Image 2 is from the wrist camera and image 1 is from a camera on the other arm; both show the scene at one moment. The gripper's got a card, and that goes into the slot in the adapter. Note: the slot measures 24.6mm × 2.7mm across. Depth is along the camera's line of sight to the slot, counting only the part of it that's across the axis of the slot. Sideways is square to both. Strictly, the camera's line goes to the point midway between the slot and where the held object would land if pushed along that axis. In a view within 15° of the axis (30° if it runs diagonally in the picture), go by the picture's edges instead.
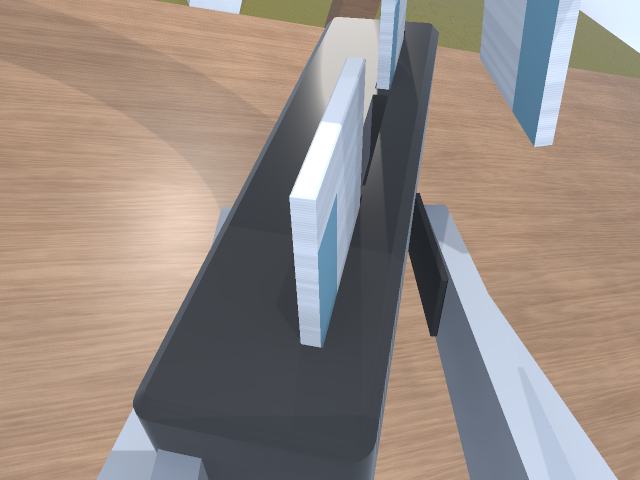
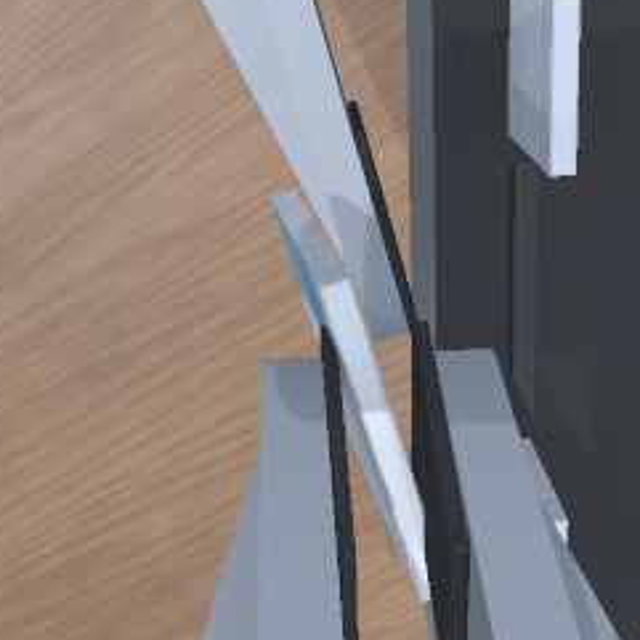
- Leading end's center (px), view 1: (511, 97)
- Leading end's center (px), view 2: (323, 320)
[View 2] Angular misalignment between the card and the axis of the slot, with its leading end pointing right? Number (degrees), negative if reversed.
-6
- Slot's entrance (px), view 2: (521, 295)
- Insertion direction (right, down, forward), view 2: [-0.04, -0.36, 0.93]
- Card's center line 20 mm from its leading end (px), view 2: (359, 392)
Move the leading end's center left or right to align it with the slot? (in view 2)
Right
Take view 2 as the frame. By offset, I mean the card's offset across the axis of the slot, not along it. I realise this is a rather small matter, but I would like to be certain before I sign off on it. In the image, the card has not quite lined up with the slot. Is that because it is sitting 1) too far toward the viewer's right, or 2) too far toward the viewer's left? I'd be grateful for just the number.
2
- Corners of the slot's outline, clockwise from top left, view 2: (508, 164), (537, 163), (533, 417), (506, 419)
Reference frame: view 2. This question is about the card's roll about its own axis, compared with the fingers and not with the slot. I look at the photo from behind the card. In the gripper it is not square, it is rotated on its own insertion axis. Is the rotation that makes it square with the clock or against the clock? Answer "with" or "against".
with
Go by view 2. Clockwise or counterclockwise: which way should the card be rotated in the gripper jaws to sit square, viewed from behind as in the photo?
Clockwise
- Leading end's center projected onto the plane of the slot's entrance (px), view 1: (497, 152)
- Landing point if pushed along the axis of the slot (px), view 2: (320, 295)
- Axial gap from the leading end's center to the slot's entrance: 8.7 mm
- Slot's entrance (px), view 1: (369, 135)
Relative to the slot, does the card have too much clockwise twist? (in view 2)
No.
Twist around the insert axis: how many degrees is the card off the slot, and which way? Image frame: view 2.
15°, counterclockwise
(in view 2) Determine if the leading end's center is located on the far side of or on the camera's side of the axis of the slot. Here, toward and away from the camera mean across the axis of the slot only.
Camera's side
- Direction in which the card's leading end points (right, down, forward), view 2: [-0.15, -0.35, 0.92]
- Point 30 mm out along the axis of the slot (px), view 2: (586, 400)
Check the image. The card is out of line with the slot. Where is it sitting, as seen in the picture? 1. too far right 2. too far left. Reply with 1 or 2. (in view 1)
1
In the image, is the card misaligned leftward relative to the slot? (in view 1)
No
